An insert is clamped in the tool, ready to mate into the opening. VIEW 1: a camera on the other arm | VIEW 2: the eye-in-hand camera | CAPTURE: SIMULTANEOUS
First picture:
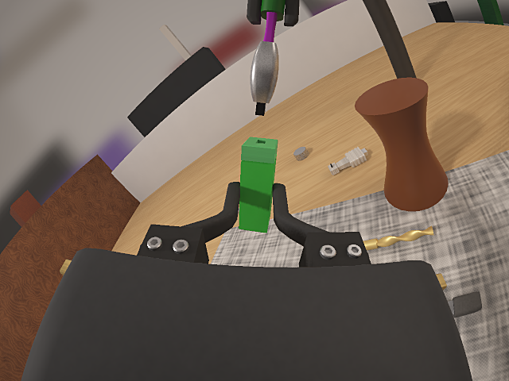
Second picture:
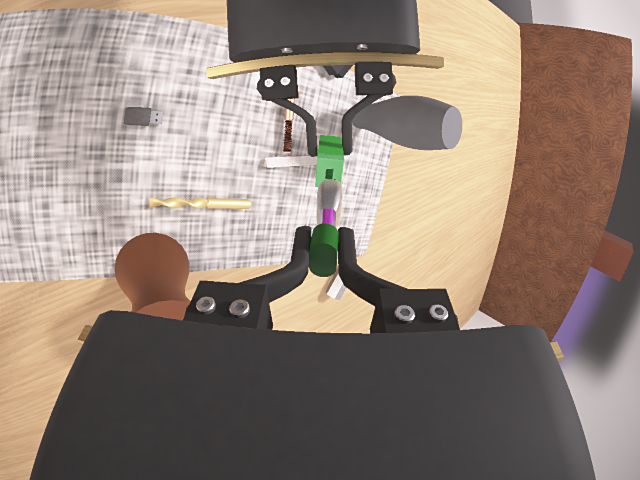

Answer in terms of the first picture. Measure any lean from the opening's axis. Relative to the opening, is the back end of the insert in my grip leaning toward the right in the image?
Yes
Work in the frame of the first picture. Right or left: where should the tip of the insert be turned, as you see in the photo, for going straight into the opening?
right
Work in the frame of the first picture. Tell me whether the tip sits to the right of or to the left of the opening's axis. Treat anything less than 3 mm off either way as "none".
none
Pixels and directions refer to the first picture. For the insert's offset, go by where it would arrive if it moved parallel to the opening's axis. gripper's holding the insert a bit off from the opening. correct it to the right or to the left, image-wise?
to the right
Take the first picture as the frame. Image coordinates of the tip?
[260, 114]
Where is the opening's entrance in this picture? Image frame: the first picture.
[261, 141]
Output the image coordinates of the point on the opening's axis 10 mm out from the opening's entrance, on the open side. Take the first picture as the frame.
[262, 117]
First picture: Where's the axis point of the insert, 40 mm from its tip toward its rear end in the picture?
[272, 17]
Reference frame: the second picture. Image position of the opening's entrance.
[329, 174]
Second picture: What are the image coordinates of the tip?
[331, 184]
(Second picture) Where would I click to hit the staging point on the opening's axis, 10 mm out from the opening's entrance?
[329, 183]
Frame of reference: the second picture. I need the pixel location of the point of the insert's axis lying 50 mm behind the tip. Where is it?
[323, 259]
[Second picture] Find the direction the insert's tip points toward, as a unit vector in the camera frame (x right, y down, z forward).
[0.09, -0.61, 0.79]
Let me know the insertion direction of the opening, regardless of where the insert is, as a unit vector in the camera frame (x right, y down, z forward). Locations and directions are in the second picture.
[0.03, -0.61, 0.79]
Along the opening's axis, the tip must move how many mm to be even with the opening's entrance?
11.0 mm
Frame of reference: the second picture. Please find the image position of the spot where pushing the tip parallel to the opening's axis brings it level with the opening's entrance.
[331, 174]
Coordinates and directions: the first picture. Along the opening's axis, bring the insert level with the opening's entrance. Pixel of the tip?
[258, 141]
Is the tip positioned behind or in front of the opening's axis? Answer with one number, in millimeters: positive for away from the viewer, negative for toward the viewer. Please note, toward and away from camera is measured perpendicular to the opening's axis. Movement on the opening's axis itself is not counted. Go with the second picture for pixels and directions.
0.1
